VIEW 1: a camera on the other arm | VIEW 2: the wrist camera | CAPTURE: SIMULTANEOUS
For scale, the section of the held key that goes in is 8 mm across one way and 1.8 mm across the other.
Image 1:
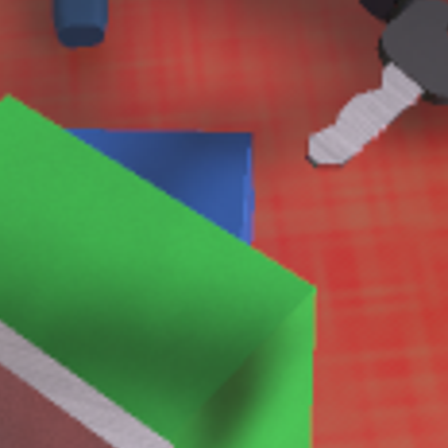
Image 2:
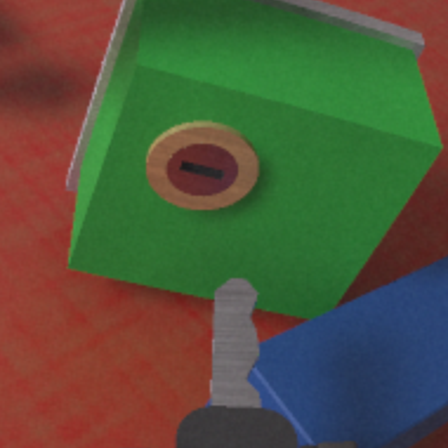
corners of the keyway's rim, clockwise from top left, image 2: (182, 160), (225, 170), (221, 180), (178, 169)
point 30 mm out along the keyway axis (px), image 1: (340, 184)
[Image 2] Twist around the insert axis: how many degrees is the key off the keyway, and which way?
15.9°, counterclockwise
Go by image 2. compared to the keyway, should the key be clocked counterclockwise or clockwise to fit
clockwise
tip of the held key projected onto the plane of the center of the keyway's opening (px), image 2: (233, 167)
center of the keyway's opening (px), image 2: (202, 170)
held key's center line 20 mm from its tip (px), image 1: (384, 97)
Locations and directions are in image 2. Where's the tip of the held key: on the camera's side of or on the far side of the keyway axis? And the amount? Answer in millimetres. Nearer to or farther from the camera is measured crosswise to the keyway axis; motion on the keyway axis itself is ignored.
0.7 mm to the camera's side
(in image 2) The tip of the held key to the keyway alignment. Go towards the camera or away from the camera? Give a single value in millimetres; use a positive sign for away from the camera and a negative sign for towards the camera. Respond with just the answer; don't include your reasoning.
0.7
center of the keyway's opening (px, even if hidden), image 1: (227, 297)
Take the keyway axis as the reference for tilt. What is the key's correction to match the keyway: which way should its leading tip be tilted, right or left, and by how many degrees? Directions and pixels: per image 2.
Left, 2.0 degrees
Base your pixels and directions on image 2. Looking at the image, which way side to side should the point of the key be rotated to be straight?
Left
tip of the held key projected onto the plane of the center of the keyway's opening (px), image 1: (200, 270)
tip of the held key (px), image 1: (312, 161)
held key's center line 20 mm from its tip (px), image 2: (237, 379)
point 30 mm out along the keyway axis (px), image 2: (202, 289)
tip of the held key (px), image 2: (238, 281)
